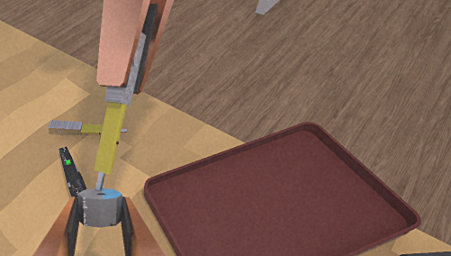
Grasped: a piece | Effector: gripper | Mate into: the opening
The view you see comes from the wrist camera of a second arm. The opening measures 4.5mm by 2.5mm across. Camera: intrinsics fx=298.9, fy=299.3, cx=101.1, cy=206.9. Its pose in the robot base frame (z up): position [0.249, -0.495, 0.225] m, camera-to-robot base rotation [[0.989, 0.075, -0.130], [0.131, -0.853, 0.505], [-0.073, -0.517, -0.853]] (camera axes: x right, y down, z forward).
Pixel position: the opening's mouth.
[101, 194]

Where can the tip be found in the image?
[98, 189]

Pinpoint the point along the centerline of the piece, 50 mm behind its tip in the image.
[118, 96]

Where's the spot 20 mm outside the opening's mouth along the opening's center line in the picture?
[101, 155]

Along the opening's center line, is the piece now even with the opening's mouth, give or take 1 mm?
Yes

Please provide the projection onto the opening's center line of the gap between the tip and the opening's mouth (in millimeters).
0.7 mm

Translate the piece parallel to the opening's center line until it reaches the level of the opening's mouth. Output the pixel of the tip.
[98, 191]

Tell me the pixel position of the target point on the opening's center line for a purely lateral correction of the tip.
[101, 192]

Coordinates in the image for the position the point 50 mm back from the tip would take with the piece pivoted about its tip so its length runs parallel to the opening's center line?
[98, 93]

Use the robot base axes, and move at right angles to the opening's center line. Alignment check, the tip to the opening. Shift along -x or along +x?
+x

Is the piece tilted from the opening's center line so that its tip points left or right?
Left

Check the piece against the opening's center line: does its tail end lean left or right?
Right

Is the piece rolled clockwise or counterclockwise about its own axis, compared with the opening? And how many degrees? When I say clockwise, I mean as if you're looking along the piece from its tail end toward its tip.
Hard to tell from this view: probably between 58.0° clockwise and 7.0° counterclockwise. I'd look again from closer, or from another side.

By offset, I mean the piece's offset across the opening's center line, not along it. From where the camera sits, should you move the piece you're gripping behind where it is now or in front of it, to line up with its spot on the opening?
In front

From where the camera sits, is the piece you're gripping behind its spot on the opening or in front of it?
Behind

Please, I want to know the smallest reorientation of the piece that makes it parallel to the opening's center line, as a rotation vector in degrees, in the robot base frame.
[5, -8, 8]

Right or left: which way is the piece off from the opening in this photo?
It's off to the left.

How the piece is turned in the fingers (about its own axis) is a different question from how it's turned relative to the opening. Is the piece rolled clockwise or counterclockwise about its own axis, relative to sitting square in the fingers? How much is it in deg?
Unclear from this view: somewhere between 15.0° clockwise and 49.0° counterclockwise. I'd look again from closer, or from another side.

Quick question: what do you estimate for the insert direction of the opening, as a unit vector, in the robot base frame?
[0.04, -0.69, -0.73]
